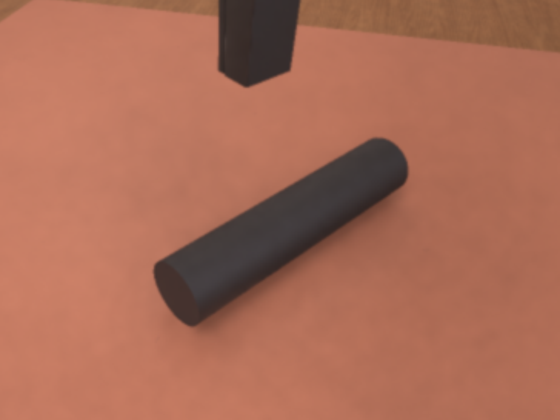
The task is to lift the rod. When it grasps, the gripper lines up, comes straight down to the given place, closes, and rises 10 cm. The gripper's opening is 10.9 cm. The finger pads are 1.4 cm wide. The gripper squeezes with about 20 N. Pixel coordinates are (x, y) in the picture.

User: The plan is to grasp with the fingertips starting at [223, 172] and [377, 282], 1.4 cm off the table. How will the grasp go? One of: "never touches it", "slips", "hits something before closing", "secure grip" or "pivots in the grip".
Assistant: secure grip
